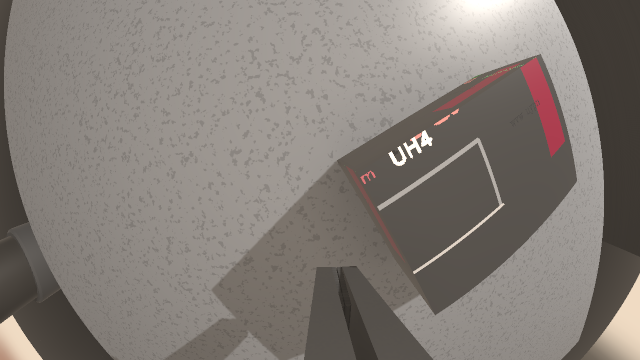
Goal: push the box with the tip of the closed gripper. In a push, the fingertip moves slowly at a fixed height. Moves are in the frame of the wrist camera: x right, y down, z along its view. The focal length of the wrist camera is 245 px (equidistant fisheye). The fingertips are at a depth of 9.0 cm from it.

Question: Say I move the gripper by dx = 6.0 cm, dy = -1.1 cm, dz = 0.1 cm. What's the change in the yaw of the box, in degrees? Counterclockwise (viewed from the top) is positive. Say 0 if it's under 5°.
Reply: 19

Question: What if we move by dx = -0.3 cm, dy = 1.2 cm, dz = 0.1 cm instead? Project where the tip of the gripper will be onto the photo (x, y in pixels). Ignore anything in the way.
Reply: (326, 306)

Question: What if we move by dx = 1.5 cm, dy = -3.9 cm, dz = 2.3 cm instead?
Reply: (366, 180)

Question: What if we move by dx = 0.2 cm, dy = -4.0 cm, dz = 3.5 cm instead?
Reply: (336, 178)

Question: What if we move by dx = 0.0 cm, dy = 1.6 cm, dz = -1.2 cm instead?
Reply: (336, 330)

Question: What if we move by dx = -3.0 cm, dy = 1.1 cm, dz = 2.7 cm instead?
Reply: (274, 277)

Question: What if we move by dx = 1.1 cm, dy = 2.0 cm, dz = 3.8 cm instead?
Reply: (350, 284)
